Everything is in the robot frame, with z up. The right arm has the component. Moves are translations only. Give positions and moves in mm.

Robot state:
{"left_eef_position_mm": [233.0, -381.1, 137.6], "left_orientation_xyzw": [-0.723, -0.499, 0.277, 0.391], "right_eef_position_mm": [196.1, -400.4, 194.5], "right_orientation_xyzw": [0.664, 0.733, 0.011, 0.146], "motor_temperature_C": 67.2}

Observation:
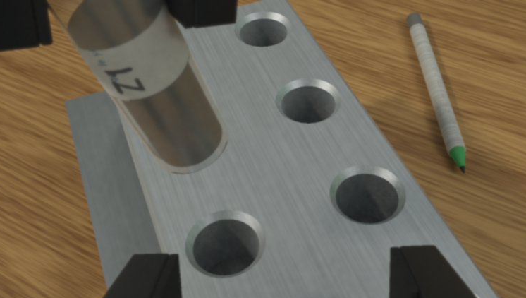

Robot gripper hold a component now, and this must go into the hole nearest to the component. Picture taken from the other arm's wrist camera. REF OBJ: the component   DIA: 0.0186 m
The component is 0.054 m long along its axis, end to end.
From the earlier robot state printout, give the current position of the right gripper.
[196.1, -400.4, 194.5]
